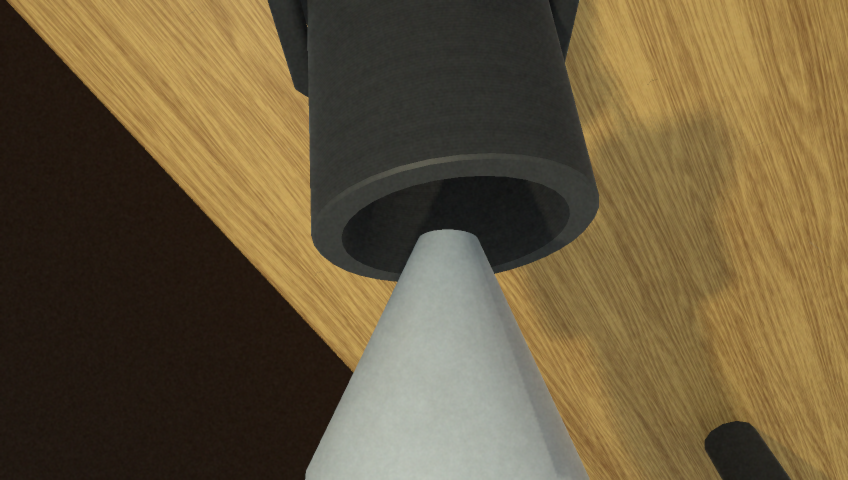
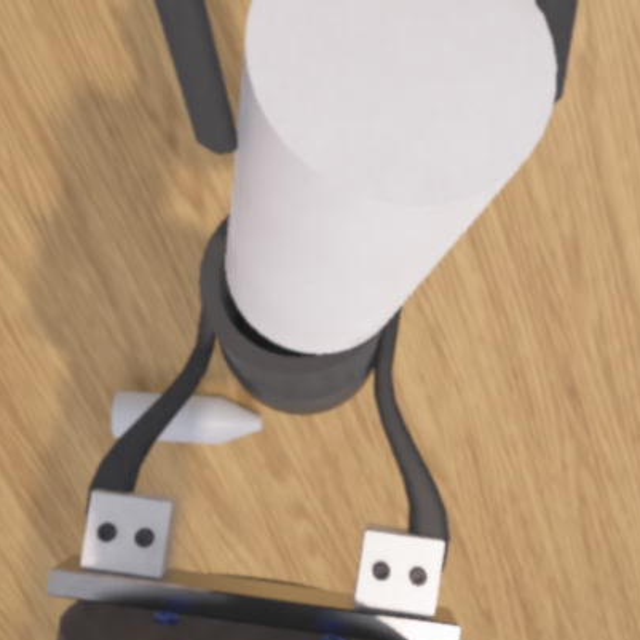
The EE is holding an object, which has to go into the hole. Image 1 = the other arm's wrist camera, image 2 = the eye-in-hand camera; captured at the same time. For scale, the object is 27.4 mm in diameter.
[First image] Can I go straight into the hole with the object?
Not yet. Swing the object's rear end 7° to the right and 3° toward the viewer, pivoting on its tip. Move the object 1.0 mm to the right and 5.5 mm away from the viewer. Then slide it straight in.
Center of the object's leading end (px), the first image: (448, 240)
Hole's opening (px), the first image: (455, 234)
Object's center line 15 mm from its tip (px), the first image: (447, 374)
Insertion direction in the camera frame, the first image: [-0.10, -0.91, 0.40]
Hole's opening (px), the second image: (296, 280)
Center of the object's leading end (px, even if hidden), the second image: (299, 306)
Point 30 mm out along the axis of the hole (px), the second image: (291, 231)
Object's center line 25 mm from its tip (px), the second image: (317, 264)
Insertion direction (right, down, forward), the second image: [-0.05, 0.13, 0.99]
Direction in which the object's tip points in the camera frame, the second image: [-0.18, 0.17, 0.97]
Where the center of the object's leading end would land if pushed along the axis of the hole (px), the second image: (299, 310)
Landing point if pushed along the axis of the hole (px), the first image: (445, 216)
